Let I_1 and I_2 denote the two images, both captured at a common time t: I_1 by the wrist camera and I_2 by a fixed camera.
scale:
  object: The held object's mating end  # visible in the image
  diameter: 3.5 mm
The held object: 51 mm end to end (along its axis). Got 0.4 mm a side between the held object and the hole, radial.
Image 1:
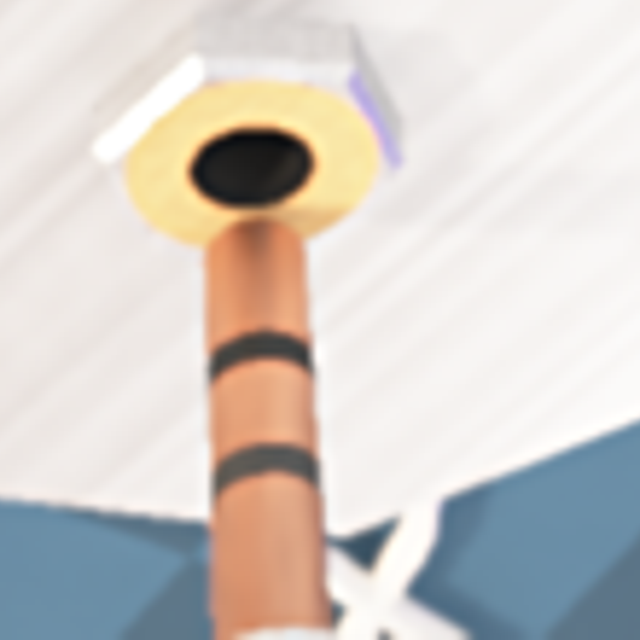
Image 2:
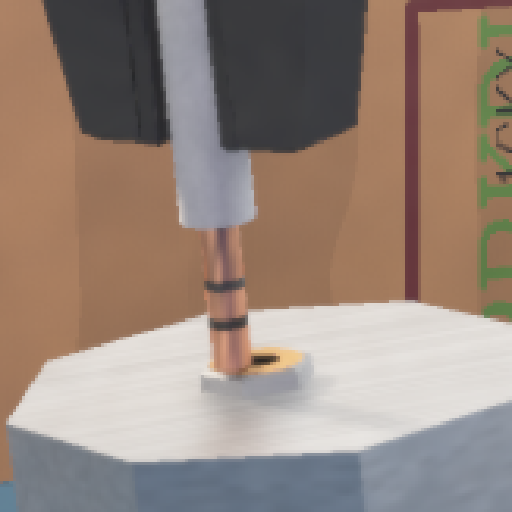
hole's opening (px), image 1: (252, 166)
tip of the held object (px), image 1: (253, 240)
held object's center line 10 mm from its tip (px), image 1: (269, 555)
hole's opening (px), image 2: (255, 360)
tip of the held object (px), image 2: (233, 370)
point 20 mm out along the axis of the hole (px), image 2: (232, 145)
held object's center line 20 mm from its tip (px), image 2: (211, 153)
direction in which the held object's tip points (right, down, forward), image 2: [0.11, 0.97, 0.23]
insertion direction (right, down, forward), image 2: [0.11, 0.97, 0.22]
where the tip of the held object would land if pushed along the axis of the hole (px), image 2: (233, 371)
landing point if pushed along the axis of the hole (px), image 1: (253, 236)
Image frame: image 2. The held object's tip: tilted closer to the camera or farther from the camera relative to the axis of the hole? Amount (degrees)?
0.5° farther
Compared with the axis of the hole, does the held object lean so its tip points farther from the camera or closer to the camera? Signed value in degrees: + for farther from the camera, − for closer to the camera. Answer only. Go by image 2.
0.5
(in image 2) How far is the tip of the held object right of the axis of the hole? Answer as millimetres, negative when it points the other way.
-2
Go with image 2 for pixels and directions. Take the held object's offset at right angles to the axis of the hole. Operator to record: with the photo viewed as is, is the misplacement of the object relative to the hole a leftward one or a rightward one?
Leftward
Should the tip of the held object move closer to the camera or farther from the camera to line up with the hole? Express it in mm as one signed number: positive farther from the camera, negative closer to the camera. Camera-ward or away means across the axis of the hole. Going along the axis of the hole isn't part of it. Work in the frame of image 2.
3
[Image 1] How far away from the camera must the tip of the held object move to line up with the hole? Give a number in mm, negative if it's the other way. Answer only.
-3
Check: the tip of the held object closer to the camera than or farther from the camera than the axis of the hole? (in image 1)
farther
